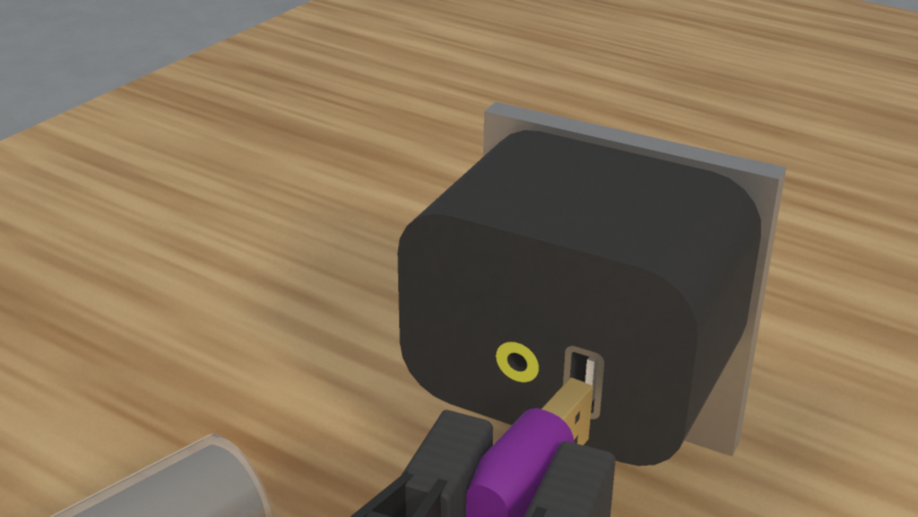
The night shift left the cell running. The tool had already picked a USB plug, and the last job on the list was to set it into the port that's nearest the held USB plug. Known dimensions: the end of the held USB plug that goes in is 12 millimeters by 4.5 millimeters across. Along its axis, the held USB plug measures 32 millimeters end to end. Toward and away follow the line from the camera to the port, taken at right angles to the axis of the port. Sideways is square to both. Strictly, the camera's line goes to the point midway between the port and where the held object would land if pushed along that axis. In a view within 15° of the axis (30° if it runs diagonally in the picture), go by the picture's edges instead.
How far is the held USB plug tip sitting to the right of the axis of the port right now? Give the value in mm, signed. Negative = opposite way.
2
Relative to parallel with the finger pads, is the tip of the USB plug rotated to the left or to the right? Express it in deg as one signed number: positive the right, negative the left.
10.0
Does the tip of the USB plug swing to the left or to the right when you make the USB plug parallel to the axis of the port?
left
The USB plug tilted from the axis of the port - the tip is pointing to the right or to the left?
right
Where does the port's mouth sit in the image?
(582, 382)
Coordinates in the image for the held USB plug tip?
(579, 408)
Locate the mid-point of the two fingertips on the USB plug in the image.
(525, 467)
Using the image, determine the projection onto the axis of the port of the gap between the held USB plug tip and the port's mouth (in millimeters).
7
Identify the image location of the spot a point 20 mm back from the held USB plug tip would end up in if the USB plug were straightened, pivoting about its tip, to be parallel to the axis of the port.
(532, 477)
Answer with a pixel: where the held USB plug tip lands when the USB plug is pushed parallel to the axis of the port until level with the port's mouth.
(594, 386)
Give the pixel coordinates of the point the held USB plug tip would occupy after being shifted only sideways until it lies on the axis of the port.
(567, 404)
